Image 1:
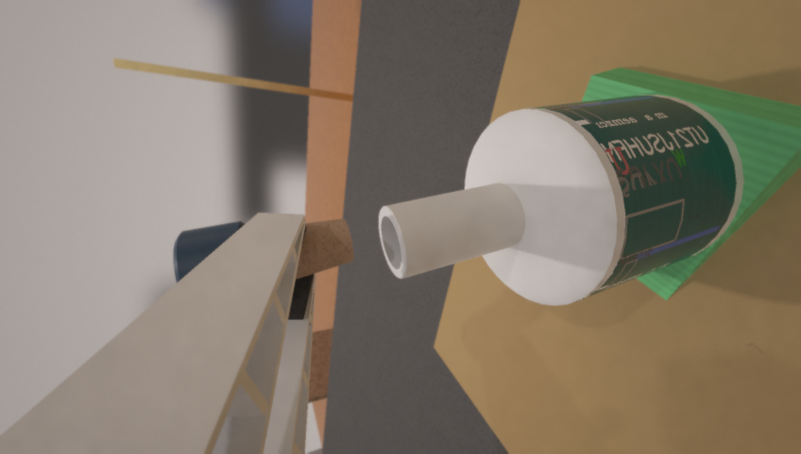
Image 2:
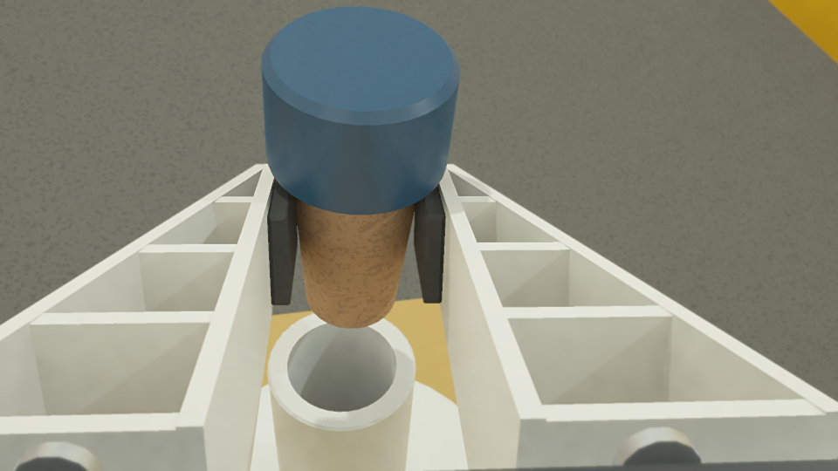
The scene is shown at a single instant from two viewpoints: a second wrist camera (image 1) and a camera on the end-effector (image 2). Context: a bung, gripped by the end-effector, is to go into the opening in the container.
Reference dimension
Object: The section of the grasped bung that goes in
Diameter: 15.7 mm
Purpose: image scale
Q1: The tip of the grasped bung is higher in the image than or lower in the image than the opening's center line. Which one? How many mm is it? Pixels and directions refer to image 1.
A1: 3.7 mm higher
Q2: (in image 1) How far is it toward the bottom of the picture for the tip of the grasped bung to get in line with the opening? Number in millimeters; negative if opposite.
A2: 3.7
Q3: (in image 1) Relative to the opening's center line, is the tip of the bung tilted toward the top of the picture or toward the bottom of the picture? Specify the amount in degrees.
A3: 1.0 deg down
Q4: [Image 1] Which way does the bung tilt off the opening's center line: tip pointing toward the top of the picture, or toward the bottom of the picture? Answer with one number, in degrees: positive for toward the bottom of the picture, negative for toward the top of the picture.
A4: 1.0
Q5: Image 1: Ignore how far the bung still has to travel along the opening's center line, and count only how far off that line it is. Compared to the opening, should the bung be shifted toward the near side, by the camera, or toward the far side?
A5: Toward the near side, 1.6 mm.
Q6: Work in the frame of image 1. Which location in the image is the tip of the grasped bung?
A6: (347, 240)
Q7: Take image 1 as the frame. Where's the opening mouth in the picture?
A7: (390, 242)
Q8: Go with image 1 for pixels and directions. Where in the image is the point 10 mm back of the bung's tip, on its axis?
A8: (313, 247)
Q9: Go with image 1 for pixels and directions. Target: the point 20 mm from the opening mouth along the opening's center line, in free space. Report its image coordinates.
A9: (324, 259)
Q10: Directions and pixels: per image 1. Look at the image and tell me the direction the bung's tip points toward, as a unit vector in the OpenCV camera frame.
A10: [0.93, -0.19, 0.33]
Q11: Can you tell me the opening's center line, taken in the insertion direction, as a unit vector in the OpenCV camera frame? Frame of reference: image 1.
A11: [0.93, -0.21, 0.31]
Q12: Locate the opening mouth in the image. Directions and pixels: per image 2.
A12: (342, 364)
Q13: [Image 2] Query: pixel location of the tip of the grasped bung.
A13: (351, 292)
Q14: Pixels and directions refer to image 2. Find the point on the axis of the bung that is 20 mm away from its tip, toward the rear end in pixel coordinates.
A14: (355, 192)
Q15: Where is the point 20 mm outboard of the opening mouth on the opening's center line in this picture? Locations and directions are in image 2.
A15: (341, 278)
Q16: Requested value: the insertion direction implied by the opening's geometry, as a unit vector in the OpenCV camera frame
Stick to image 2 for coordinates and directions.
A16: [-0.06, 0.70, 0.71]
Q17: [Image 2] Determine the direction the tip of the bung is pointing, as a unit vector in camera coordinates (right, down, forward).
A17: [-0.09, 0.70, 0.71]
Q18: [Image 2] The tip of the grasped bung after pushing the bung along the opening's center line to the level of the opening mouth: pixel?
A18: (350, 343)
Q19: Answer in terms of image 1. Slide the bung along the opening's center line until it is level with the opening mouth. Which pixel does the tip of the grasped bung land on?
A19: (386, 231)
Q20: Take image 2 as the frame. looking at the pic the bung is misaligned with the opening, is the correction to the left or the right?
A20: to the left
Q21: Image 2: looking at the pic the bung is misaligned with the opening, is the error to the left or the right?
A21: to the right
